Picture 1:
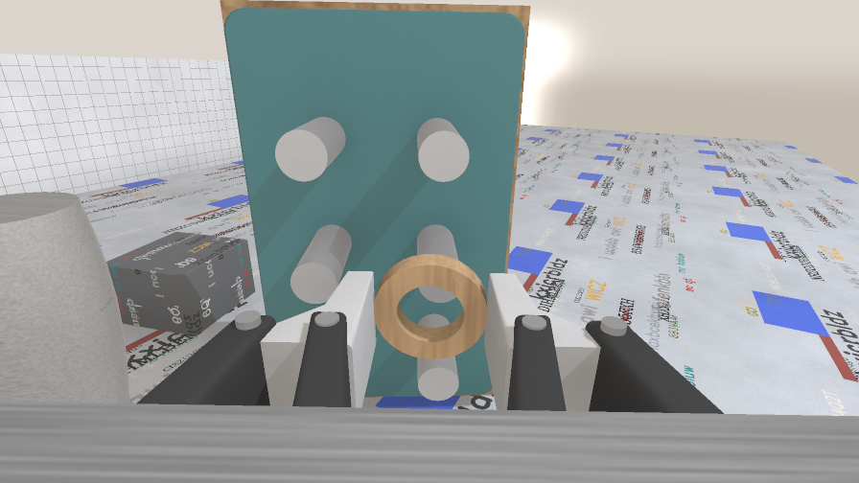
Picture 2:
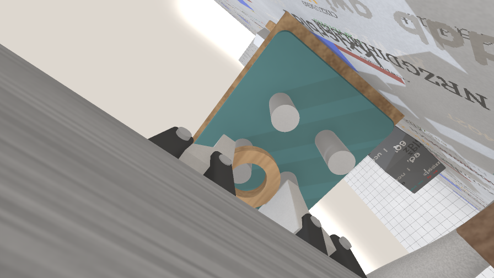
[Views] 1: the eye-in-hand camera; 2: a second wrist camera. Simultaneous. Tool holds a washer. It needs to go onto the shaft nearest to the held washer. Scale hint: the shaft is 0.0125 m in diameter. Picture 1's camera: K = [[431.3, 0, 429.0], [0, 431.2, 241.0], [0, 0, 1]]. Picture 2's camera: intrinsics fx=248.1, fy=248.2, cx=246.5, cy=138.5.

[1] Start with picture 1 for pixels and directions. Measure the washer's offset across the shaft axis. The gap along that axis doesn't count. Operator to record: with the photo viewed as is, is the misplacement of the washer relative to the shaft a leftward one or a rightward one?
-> Leftward
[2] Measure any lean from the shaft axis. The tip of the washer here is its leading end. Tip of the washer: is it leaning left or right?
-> Right.
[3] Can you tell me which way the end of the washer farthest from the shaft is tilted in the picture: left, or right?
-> Left
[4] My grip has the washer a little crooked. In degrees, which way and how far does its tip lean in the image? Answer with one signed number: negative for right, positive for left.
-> -6°
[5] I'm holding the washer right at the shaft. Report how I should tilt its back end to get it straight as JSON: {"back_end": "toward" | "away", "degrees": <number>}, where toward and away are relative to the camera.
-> {"back_end": "toward", "degrees": 4}
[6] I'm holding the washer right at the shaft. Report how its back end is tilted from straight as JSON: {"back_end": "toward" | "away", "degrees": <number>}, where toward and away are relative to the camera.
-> {"back_end": "away", "degrees": 4}
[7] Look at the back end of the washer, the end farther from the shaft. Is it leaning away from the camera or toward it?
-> Away
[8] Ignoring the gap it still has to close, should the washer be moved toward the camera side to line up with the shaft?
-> Yes
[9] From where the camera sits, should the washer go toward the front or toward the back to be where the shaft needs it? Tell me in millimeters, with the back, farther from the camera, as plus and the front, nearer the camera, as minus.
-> -3.2 mm
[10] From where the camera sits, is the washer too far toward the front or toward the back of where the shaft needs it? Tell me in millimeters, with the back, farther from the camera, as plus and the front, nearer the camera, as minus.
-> +3.2 mm
